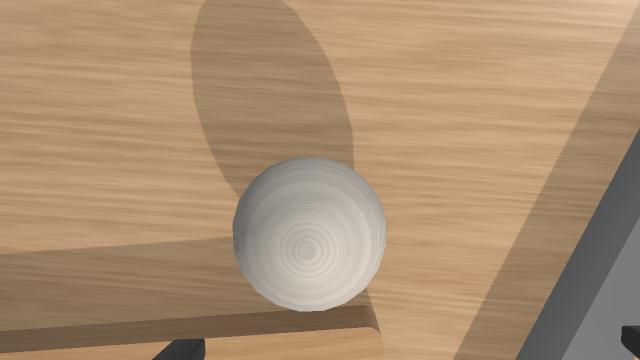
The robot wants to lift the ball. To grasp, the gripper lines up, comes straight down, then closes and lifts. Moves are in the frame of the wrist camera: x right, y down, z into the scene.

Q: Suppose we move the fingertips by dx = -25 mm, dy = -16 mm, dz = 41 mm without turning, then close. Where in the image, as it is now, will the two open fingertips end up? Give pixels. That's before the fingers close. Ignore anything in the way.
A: [154, 250] and [458, 240]

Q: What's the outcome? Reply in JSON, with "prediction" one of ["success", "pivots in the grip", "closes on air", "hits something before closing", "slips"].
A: {"prediction": "success"}

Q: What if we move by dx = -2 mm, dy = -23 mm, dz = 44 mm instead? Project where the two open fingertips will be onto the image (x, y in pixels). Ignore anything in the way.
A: [232, 225] and [531, 215]

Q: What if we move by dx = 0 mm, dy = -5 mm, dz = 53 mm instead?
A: [242, 277] and [523, 268]
